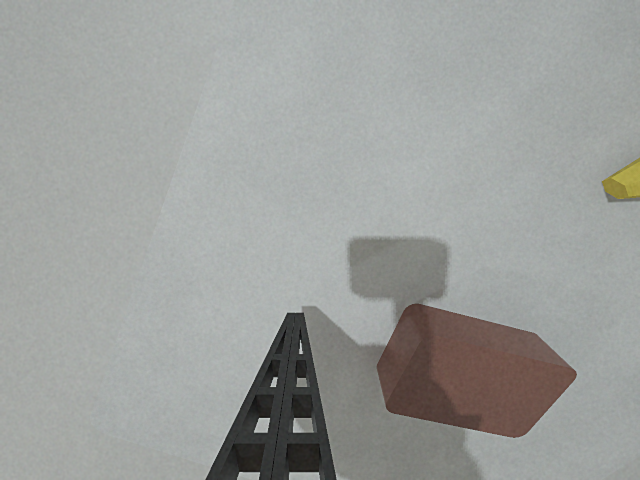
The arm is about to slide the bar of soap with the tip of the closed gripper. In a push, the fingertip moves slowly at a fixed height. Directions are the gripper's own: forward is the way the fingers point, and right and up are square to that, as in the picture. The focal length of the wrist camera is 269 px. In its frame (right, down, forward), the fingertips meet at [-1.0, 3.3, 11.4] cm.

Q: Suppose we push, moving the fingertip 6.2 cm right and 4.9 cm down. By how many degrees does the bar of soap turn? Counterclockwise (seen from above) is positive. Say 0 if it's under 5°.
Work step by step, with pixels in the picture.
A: The push goes from [295, 317] to [425, 398].
In the picture, it goes mostly right.
The center of mass is at [466, 371]. Projected to the push's height, it's at [473, 383].
The push's line passes below the center of mass.
Pushing right, below the center of mass, turns it counterclockwise.
Answer: 19

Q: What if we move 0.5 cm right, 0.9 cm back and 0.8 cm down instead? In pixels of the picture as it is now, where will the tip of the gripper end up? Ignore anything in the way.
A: [306, 348]

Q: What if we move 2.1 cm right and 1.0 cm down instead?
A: [344, 337]
